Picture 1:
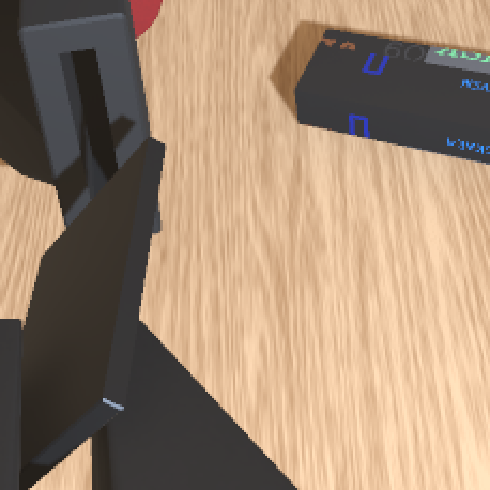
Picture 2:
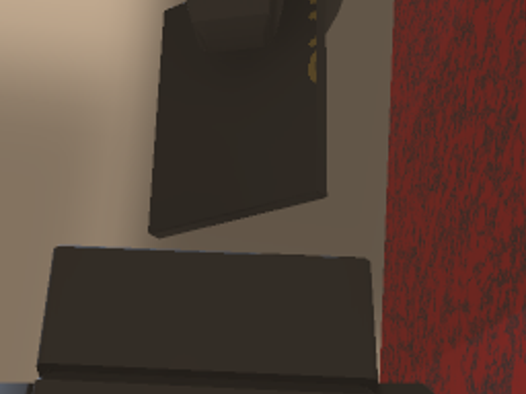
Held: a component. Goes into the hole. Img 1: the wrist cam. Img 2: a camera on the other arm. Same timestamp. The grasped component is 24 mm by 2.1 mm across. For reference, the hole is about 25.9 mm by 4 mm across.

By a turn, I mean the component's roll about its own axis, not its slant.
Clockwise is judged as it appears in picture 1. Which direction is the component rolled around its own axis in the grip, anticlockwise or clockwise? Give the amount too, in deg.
27 deg clockwise
